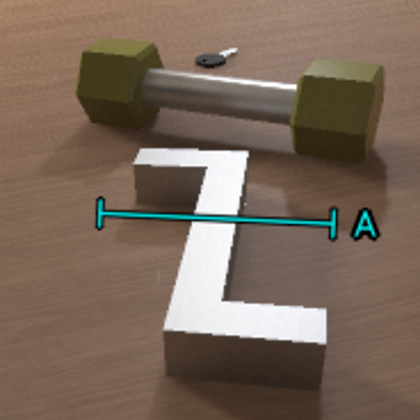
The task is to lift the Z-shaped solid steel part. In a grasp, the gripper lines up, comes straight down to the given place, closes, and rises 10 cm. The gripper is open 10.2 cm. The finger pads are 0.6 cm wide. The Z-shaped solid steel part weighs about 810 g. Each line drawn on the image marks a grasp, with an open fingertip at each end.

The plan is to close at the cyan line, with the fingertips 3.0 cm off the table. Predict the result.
The fingers miss it, and close on air.
